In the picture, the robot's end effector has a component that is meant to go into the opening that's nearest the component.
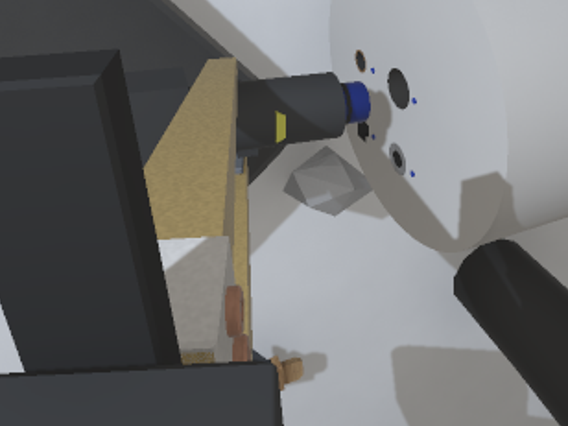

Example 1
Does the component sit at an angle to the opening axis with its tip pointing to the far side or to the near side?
Near side
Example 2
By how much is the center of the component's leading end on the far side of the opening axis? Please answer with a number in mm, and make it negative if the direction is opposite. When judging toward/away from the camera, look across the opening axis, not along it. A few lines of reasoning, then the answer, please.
Tip at [362, 101], opening at [398, 88]
Gap along the axis ≈ 11.5 mm
Pushed straight in, it lands at [395, 93]
Its miss has a component of 3.8 px to the far side
Scale that way ≈ 1.49 px/mm
Offset = 3.8 / 1.49 = 2.6 mm
So: 2.6
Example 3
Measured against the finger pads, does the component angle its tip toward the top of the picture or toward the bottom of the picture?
Down
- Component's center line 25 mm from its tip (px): [284, 110]
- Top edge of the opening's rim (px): [393, 68]
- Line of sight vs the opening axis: 63 degrees
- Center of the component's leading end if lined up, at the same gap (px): [364, 96]
